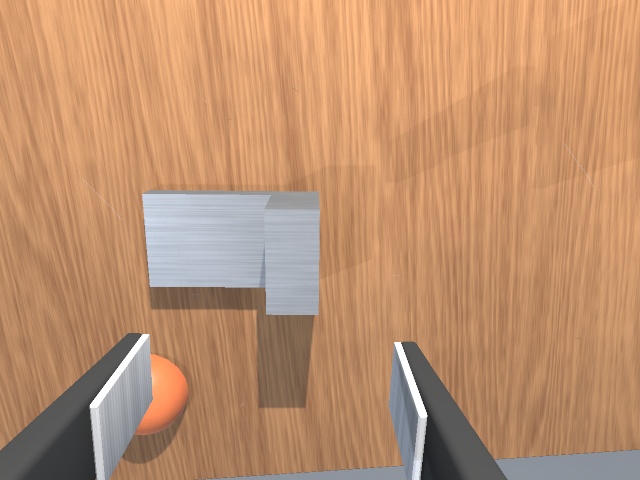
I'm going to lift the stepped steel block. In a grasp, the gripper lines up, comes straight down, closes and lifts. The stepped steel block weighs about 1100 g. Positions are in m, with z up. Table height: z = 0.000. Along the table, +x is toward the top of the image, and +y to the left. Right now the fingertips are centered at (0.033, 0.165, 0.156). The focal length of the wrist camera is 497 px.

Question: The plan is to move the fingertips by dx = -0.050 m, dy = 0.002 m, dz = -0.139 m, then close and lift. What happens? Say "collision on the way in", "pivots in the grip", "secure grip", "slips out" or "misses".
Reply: misses

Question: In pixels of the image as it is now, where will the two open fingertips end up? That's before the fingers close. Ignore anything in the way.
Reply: (228, 324) and (350, 328)
